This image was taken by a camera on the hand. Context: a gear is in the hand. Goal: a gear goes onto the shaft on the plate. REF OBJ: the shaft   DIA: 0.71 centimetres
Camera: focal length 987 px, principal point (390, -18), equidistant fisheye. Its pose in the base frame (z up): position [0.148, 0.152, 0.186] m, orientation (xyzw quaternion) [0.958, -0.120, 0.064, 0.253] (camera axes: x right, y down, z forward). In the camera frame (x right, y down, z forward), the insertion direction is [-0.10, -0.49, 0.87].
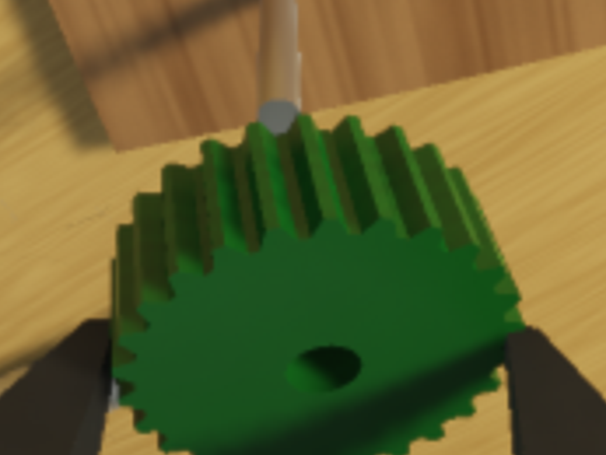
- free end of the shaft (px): (278, 117)
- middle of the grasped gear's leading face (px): (299, 264)
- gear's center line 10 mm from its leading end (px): (312, 319)
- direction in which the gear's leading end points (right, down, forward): [-0.22, -0.48, 0.85]
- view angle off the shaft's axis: 37.2 deg
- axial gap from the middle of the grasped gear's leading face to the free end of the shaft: 33.5 mm
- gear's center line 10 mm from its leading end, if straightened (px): (302, 320)
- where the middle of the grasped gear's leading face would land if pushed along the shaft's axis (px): (294, 114)
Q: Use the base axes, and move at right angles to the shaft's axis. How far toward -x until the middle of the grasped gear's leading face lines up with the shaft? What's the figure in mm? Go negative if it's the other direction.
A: 2.5
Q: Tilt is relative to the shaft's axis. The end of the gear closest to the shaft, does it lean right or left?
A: It leans left.
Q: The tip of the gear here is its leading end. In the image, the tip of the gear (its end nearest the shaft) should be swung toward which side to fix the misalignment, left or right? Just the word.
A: right
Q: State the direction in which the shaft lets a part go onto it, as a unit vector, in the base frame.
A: [0.09, 0.00, -1.00]
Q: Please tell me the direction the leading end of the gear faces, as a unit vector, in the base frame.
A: [-0.04, 0.03, -1.00]
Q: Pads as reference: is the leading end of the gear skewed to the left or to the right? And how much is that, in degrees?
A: 12.9 deg left
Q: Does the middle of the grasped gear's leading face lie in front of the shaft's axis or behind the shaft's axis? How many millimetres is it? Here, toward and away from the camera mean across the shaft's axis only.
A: 0.6 mm in front
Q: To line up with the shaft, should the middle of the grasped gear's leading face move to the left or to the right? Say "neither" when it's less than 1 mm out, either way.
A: left
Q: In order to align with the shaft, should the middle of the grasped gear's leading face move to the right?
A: no
